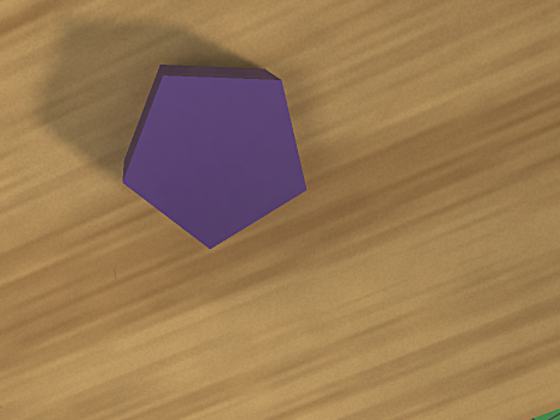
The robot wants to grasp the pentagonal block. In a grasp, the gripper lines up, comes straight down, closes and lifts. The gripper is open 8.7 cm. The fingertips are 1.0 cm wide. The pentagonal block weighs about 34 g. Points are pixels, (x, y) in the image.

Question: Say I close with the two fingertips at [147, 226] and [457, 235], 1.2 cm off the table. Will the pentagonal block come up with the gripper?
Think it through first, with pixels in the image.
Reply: Way in: clear.
The fingers overlap it by 1.3 cm from their tips.
They only catch its edge, so the first finger pushes it aside.
Answer: No.
